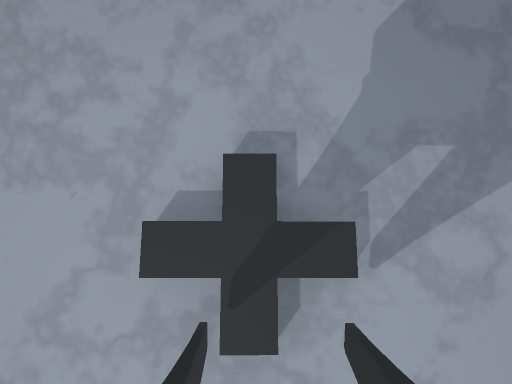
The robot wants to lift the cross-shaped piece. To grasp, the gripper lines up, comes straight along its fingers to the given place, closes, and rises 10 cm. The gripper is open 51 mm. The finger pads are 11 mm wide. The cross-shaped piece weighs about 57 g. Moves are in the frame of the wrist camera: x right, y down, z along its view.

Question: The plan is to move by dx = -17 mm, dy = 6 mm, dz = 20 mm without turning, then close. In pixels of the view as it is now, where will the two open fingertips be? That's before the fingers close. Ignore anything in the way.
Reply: (174, 328) and (291, 329)

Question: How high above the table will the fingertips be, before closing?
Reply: 10 mm

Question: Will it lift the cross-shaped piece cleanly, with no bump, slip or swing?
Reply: Yes

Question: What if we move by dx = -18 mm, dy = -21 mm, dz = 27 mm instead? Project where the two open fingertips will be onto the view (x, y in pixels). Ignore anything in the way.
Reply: (176, 261) and (288, 262)
